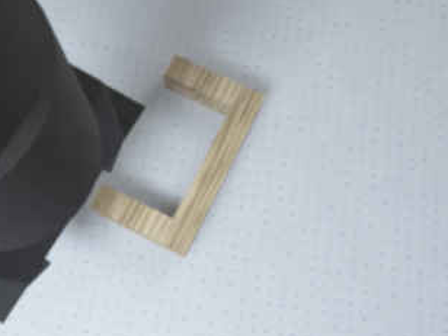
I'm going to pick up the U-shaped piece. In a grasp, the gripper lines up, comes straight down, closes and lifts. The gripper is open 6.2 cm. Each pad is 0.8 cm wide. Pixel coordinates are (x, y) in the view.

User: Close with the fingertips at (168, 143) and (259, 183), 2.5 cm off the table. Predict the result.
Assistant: The fingers miss it, and close on air.
